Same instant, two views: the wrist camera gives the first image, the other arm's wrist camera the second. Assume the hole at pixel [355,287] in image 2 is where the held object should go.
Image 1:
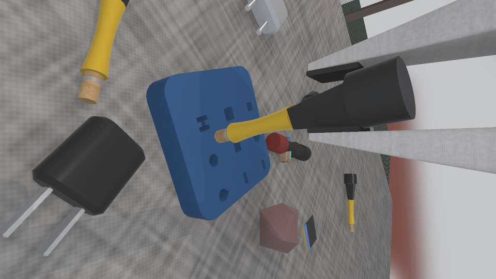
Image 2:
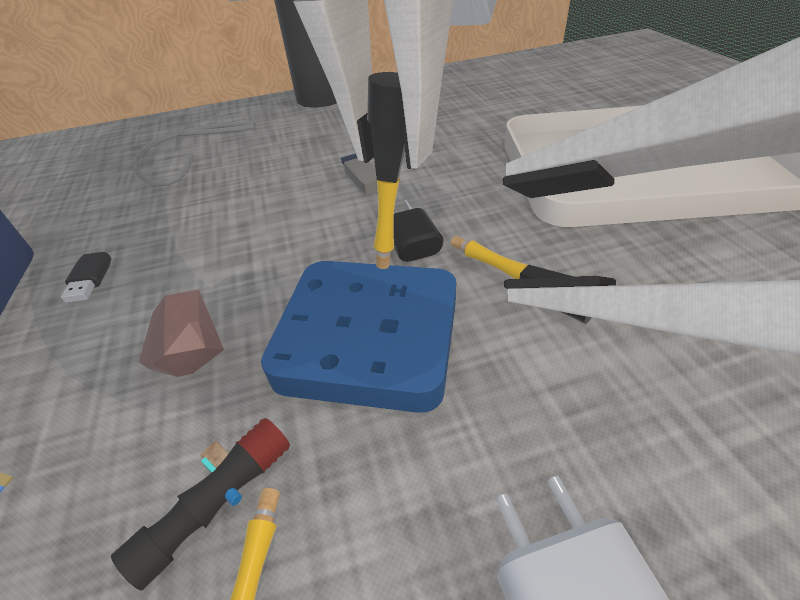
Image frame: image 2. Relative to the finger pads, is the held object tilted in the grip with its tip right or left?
Left
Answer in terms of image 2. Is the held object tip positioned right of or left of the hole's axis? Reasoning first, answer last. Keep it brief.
Tip at (382, 265), hole at (355, 287)
Gap along the axis ≈ 12.2 mm
Pushed straight in, it lands at (384, 284)
Its miss has a component of 29.2 px right
Scale that way ≈ 2.05 px/mm
Offset = 29.2 / 2.05 = 14.2 mm
Final answer: Right
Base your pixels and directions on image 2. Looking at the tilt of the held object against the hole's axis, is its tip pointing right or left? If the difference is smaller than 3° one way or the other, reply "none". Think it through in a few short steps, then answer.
Tip at (382, 265)
50 mm back along its center line: (388, 164)
If it were straight, that would be at (371, 168)
The difference has a component of 18.1 px right
At about 2.53 px/mm, that's 18.1 / 2.53 = 7.2 mm
Its rear end leans asin(7.2 / 50) = 8° that way, so its tip points left
Final answer: Left
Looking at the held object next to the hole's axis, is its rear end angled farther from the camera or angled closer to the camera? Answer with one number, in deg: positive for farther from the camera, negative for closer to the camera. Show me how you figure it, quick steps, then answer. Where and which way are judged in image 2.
If it were straight, the held object would be seen about 50° from end-on
It's seen about 53° from end-on
Its rear end leans 53 - 50 = 3° farther from the camera, so its tip points closer to the camera
Final answer: 3
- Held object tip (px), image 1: (219, 136)
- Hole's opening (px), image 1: (213, 160)
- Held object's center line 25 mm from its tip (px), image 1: (256, 127)
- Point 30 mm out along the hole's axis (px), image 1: (259, 158)
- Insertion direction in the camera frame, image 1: [-0.80, 0.07, 0.59]
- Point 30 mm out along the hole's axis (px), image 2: (347, 238)
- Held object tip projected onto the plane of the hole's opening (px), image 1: (202, 138)
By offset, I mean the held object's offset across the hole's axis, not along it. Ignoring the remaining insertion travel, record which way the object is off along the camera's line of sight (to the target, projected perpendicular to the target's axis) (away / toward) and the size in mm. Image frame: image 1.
Toward, 7.7 mm
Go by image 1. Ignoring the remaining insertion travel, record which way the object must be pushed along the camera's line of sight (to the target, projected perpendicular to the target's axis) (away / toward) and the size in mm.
Away, 7.7 mm
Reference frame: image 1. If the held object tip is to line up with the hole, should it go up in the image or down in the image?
Down
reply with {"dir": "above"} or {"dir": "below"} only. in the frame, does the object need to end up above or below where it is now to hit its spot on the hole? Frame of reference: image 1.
{"dir": "below"}
